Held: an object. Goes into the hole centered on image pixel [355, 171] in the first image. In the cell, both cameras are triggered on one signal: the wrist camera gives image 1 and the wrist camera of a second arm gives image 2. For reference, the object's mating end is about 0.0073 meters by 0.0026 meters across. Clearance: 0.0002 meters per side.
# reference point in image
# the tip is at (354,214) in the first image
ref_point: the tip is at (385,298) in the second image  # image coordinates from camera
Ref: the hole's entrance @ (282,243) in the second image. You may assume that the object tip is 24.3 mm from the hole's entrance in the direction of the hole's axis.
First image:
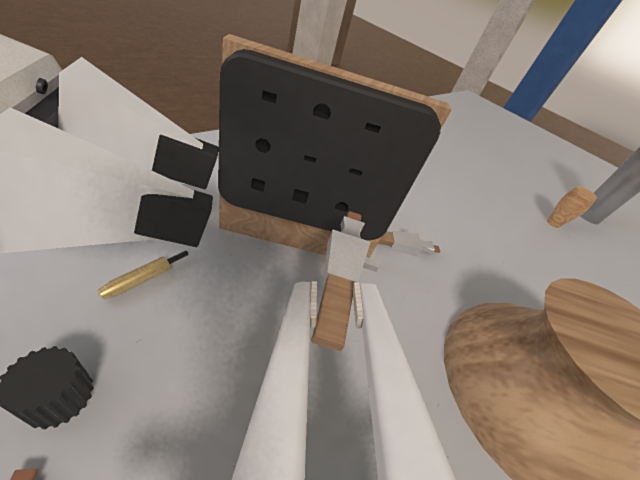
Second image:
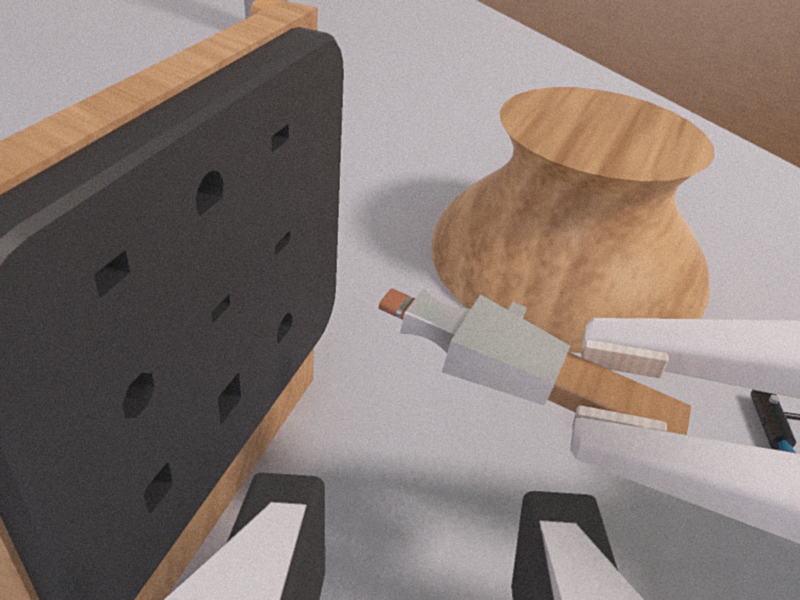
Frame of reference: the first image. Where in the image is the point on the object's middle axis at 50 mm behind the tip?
(337,297)

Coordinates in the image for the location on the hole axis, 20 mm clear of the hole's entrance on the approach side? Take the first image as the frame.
(354,193)

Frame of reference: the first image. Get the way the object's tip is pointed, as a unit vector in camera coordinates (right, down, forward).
[0.21, -0.72, 0.66]

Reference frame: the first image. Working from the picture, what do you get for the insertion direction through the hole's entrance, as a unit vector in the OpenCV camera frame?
[0.11, -0.69, 0.72]

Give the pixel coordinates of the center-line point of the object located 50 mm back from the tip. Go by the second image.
(591,390)

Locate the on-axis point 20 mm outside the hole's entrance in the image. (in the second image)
(364,266)

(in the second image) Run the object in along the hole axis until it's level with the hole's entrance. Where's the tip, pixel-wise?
(290,269)

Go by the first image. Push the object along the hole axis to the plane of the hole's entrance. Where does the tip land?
(355,187)

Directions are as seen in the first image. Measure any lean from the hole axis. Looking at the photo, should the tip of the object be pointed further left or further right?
It should be pointed further left.

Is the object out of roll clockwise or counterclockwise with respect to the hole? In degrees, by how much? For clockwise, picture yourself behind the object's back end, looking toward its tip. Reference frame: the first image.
0°

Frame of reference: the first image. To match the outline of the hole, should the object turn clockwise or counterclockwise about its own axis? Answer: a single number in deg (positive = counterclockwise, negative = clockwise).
0

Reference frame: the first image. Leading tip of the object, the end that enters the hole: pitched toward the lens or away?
Toward the lens

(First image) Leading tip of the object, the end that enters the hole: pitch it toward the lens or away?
Away

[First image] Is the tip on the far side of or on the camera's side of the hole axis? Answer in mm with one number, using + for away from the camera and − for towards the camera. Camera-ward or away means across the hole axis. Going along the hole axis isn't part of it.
+10.3

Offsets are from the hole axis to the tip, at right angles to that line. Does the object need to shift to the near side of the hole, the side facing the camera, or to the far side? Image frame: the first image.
near

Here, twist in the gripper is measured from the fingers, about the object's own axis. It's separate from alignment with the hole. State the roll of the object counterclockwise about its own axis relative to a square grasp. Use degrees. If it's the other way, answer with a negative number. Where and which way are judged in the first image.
-12

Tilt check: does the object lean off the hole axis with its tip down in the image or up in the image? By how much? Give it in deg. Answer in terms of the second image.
up, 7°

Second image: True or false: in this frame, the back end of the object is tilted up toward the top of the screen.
False
